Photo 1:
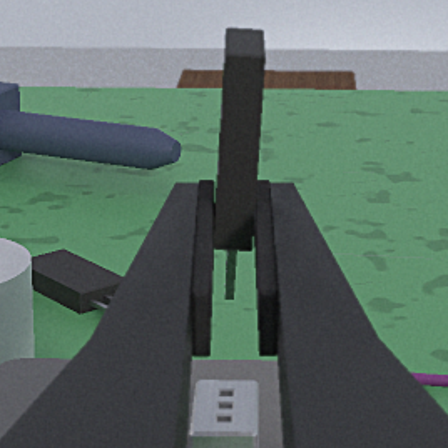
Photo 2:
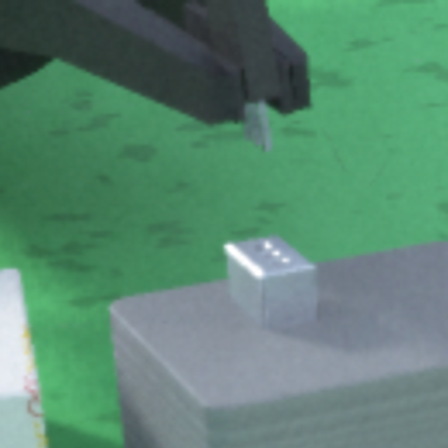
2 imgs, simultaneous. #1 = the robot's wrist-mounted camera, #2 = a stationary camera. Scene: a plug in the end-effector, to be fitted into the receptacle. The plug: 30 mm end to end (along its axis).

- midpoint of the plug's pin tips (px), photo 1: (229, 285)
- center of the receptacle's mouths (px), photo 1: (225, 404)
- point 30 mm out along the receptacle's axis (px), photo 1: (224, 168)
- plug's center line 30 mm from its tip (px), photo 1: (244, 43)
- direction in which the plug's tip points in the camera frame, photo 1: [-0.06, 0.96, 0.28]
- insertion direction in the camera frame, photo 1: [0.00, 0.97, 0.23]
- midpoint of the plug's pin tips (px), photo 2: (258, 144)
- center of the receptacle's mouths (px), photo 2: (269, 254)
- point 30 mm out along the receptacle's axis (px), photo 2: (252, 30)
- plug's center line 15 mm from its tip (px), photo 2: (240, 30)
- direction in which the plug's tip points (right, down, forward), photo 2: [0.13, 0.88, 0.46]
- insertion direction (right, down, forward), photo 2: [0.05, 0.87, 0.49]
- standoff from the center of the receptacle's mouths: 15 mm
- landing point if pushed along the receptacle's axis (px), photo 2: (267, 255)
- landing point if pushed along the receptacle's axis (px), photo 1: (229, 402)

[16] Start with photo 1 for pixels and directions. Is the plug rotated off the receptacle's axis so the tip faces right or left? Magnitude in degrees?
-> left, 3°

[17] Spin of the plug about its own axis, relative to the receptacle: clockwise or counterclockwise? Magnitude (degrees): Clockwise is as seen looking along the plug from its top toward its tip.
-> counterclockwise, 2°

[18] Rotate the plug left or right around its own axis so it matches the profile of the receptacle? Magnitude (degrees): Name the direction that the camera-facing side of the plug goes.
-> left, 2°

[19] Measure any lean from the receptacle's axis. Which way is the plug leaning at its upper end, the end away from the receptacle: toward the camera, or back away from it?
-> Toward the camera

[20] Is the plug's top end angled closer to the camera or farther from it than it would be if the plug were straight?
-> It's angled closer to the camera.

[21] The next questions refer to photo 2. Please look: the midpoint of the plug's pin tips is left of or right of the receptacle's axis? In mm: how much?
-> 0 mm
